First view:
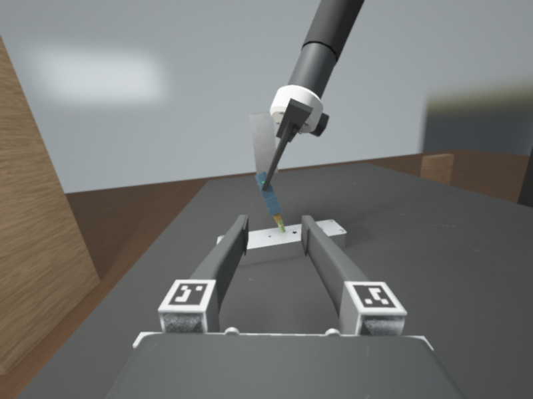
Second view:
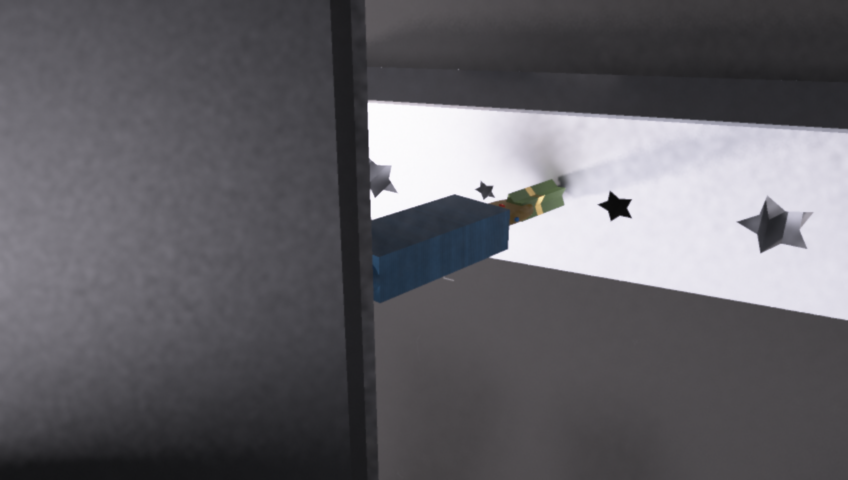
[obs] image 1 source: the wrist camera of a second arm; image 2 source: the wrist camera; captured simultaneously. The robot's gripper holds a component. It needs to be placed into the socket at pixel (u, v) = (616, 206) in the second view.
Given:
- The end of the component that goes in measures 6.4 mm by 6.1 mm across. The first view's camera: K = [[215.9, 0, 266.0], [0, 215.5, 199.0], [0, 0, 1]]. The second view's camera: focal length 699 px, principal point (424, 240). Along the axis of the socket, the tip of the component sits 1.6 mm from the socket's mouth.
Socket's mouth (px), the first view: (294, 232)
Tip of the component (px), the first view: (283, 232)
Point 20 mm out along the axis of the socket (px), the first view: (293, 217)
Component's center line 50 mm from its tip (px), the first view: (268, 193)
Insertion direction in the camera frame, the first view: [0.10, 0.95, 0.30]
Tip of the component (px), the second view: (555, 193)
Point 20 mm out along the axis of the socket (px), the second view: (586, 262)
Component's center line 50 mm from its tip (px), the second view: (384, 256)
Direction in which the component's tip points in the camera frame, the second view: [0.70, -0.25, 0.66]
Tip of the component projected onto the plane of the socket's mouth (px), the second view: (557, 190)
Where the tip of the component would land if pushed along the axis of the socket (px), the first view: (283, 233)

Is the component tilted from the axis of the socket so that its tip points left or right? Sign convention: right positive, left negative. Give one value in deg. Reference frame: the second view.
21

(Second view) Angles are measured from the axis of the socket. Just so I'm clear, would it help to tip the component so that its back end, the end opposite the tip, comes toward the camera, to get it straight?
No

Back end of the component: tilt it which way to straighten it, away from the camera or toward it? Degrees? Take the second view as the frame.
Away from the camera, 8°

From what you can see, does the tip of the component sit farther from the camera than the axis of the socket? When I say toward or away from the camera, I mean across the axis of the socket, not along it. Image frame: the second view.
Yes
